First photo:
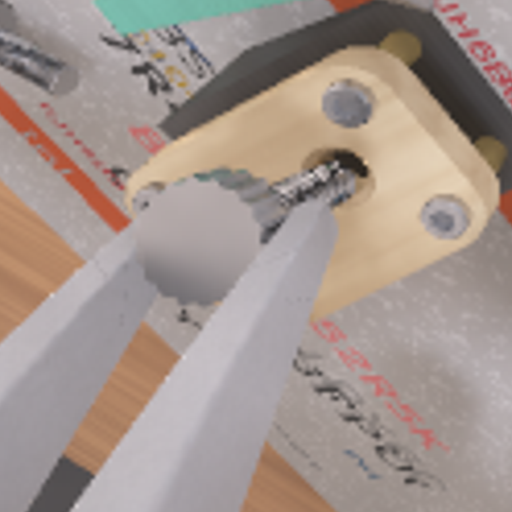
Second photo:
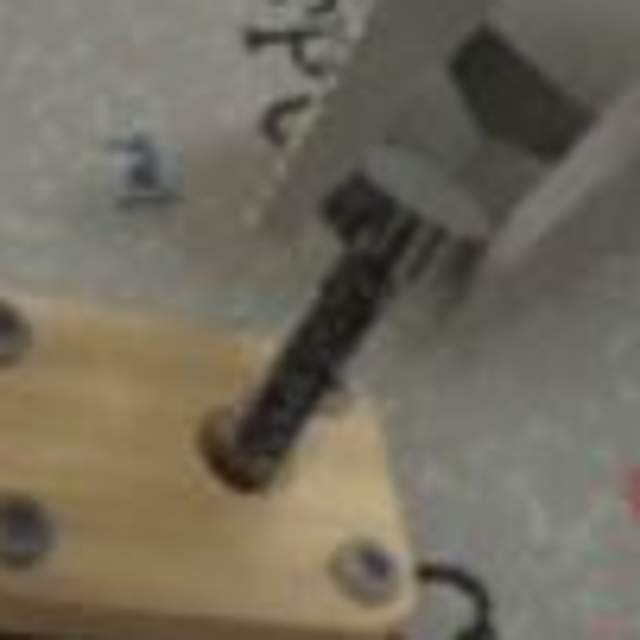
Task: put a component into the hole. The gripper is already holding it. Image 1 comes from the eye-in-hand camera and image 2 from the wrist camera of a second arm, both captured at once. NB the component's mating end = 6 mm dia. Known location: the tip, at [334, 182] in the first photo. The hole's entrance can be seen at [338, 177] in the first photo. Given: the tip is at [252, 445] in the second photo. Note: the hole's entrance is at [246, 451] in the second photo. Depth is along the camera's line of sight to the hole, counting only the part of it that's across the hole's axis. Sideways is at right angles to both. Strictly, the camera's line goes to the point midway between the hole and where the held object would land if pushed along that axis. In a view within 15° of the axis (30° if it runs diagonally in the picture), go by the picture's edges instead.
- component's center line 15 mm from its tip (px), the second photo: [342, 309]

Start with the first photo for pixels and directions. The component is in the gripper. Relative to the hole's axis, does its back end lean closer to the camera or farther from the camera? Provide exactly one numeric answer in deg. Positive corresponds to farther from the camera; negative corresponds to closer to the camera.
-14
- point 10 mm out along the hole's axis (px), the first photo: [300, 221]
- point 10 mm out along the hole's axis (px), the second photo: [300, 385]

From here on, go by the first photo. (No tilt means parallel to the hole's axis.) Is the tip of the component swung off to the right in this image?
Yes.

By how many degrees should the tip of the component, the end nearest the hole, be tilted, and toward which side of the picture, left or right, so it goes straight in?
14° to the left
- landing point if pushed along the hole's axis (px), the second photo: [246, 452]
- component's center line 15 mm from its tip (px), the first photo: [266, 212]
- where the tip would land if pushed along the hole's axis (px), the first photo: [338, 177]
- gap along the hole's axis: 1 mm
